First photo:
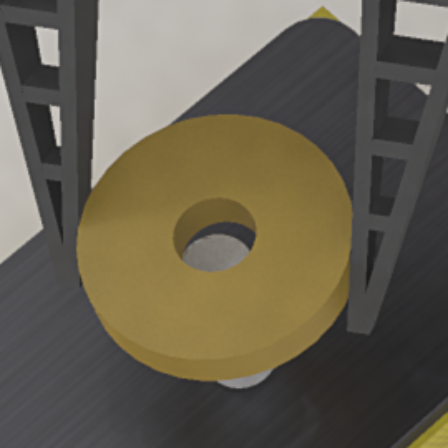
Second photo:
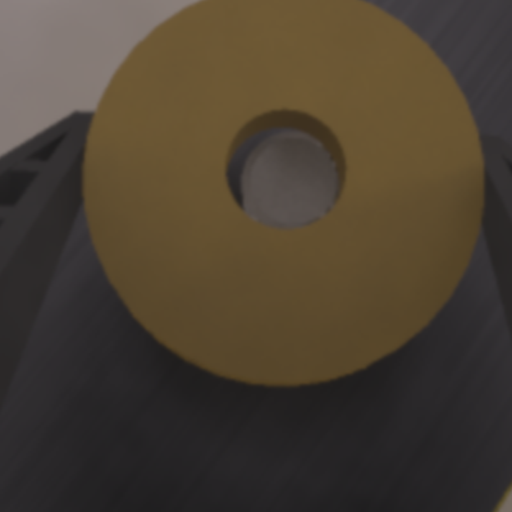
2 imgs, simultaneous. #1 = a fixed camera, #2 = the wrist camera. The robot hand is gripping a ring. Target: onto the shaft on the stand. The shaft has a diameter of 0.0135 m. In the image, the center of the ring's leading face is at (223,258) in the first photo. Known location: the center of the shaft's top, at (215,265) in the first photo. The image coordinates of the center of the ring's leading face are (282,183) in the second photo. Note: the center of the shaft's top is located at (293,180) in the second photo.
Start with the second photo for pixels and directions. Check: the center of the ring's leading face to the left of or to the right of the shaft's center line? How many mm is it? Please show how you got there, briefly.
Lower end at (282,183), shaft at (293,180)
Gap along the axis ≈ 1.5 mm
Pushed straight on, it lands at (281,186)
Its miss has a component of 12.0 px to the left
Scale that way ≈ 7.8 px/mm
Offset = 12.0 / 7.8 = 1.5 mm
So: left, 1.5 mm
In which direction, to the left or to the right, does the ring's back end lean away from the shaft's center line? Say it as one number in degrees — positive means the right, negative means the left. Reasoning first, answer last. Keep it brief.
Lower end at (282,183)
10 mm back along its center line: (286,164)
If it were straight, that would be at (283,164)
The difference has a component of 3.7 px to the right
At about 8.46 px/mm, that's 3.7 / 8.46 = 0.4 mm
Its back end leans asin(0.4 / 10) = 2° that way, so its lower end points to the left
So: 2
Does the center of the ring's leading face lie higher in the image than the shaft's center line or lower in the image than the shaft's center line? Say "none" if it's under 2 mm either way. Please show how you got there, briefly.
Lower end at (282,183), shaft at (293,180)
Gap along the axis ≈ 1.5 mm
Pushed straight on, it lands at (281,186)
Its miss has a component of 6.0 px toward the bottom of the picture
Scale that way ≈ 7.75 px/mm
Offset = 6.0 / 7.75 = 0.8 mm
So: none
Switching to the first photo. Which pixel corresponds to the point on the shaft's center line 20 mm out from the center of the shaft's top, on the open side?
(198,208)
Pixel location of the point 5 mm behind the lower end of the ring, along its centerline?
(218,244)
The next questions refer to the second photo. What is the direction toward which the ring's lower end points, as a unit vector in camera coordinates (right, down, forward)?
[-0.06, 0.40, 0.92]
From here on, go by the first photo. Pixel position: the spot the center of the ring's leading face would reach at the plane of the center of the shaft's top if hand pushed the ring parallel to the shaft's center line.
(224,262)
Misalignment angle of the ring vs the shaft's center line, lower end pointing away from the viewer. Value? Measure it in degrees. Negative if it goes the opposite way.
-1
